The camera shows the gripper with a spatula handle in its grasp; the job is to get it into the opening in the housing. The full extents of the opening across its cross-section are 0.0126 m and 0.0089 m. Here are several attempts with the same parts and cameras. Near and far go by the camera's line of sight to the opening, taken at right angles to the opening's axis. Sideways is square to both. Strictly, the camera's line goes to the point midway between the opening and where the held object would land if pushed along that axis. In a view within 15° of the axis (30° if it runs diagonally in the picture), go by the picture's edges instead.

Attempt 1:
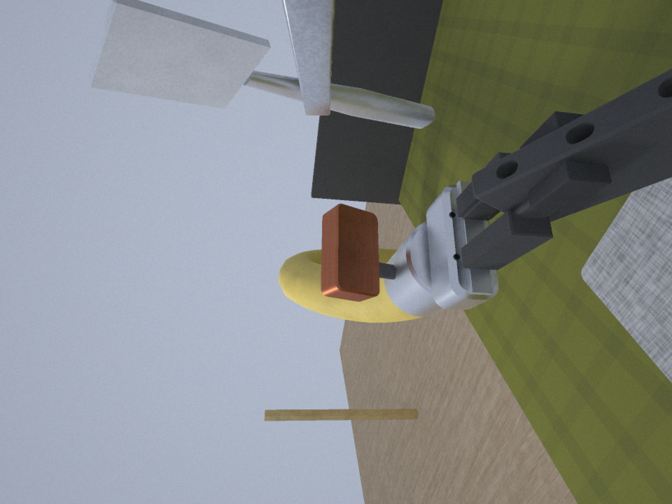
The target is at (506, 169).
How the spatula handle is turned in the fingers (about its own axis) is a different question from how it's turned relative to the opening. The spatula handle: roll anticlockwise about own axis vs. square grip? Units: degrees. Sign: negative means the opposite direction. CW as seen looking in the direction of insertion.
0
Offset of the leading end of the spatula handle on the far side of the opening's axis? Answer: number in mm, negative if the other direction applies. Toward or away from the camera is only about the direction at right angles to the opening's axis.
4.6

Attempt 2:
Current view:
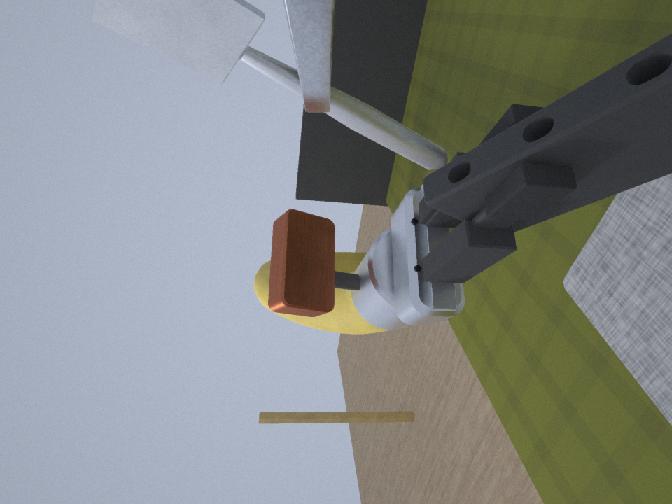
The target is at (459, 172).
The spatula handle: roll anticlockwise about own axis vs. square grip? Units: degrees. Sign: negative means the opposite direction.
0
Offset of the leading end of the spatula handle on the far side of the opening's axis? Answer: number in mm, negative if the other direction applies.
0.0

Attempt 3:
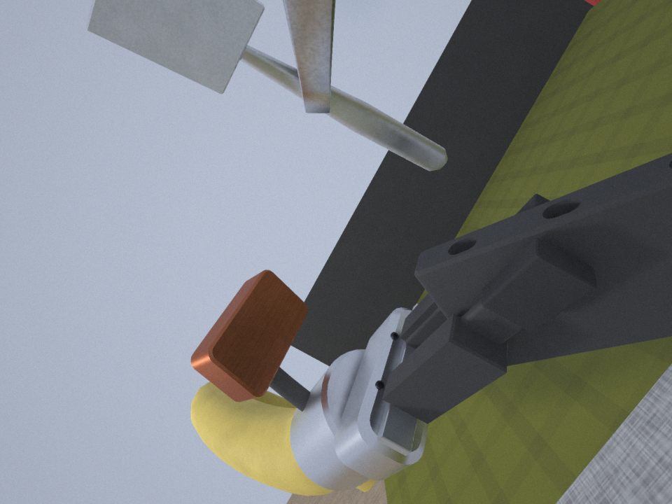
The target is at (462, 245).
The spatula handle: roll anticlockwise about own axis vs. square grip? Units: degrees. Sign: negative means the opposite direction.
24
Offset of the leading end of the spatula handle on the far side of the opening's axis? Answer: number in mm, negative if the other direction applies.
31.7

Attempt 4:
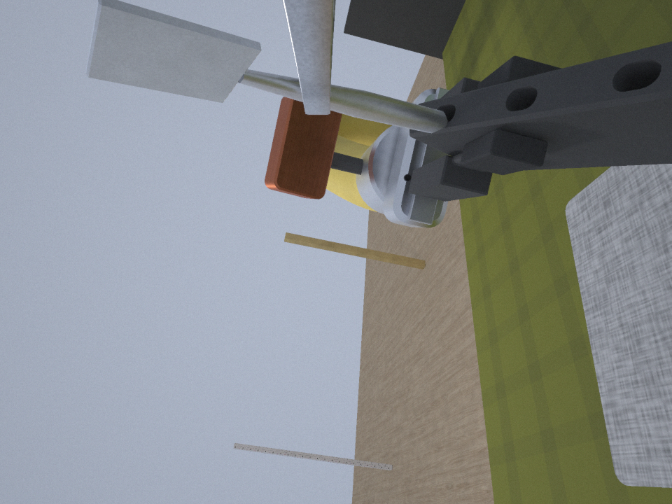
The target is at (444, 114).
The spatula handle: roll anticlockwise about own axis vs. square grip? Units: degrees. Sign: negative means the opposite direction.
-7

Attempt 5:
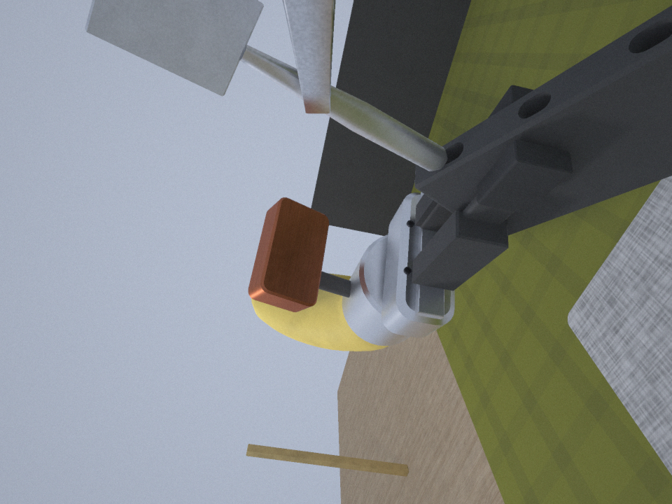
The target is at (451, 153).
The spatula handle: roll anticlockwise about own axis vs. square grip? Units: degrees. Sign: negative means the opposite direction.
32
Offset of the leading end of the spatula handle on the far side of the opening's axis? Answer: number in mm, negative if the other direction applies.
0.7
